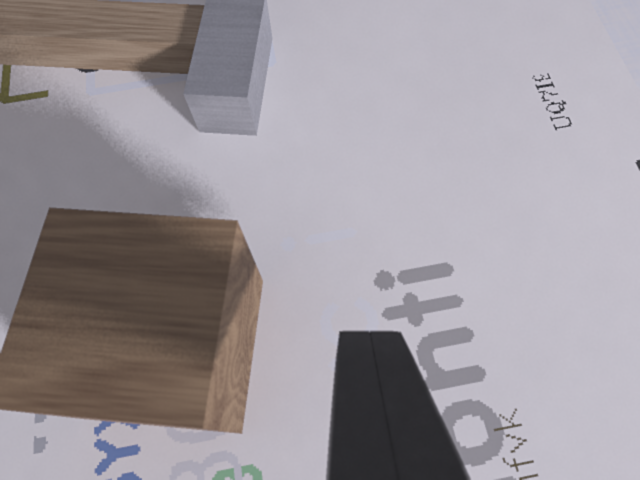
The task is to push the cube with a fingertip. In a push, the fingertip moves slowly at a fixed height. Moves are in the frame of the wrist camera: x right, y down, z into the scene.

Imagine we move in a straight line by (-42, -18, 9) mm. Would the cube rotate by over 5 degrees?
Yes
